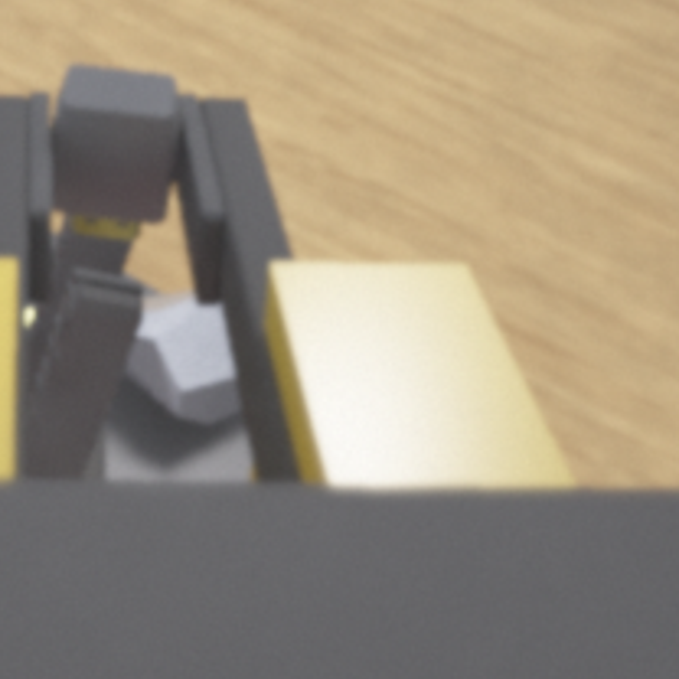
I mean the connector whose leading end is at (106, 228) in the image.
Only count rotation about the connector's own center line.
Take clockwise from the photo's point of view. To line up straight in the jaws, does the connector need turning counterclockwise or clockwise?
Counterclockwise
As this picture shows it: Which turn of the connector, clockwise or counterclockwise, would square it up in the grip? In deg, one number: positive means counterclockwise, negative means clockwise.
7.4
